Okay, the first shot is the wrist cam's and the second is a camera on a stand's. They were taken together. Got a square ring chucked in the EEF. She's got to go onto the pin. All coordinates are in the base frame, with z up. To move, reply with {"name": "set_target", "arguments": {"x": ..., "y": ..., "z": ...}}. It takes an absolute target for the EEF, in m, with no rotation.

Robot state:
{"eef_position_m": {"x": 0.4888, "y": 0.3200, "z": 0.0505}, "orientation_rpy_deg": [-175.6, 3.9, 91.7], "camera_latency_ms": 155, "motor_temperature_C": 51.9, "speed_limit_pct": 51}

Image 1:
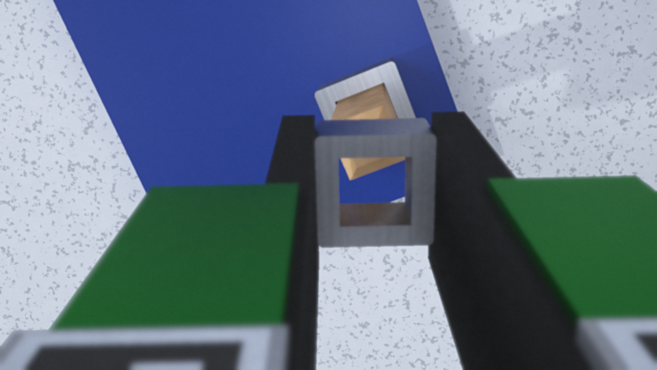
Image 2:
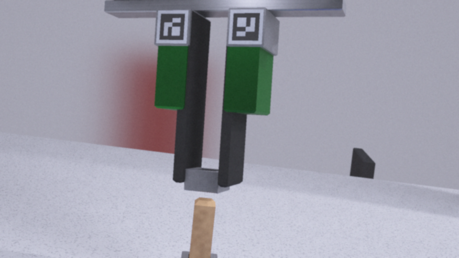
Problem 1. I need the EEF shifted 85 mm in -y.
{"name": "set_target", "arguments": {"x": 0.4888, "y": 0.2350, "z": 0.0505}}
